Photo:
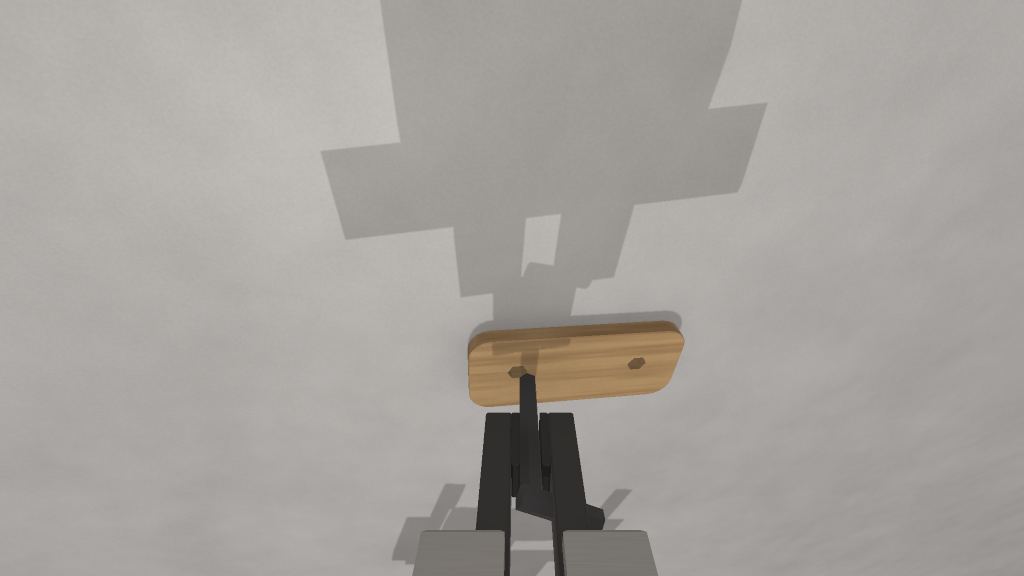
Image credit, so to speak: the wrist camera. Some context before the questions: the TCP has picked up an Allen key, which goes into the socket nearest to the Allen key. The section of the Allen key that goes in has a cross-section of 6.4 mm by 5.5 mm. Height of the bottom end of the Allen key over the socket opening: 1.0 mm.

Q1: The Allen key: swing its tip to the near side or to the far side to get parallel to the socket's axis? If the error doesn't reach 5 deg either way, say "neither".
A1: near side
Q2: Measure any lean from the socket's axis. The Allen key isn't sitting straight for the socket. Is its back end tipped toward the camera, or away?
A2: Toward
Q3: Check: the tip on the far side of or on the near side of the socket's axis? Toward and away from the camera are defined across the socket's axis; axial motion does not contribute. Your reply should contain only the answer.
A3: far side
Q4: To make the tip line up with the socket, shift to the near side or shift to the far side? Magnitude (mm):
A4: near side, 3.9 mm
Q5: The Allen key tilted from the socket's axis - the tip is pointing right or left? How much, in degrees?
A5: right, 5 deg
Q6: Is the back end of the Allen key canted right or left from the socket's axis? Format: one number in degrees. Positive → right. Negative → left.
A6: -5
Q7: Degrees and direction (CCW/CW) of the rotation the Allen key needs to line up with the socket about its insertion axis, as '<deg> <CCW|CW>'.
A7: 21 CCW
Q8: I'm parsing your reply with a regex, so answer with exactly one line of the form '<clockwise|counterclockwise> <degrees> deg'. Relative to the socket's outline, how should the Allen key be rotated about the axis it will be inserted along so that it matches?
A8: counterclockwise 21 deg
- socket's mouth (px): (517, 372)
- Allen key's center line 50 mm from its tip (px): (531, 488)
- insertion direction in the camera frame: [-0.14, -0.60, 0.79]
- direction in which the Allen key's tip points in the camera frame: [0.00, -0.35, 0.94]
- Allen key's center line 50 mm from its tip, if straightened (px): (555, 521)
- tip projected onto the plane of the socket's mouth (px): (527, 377)
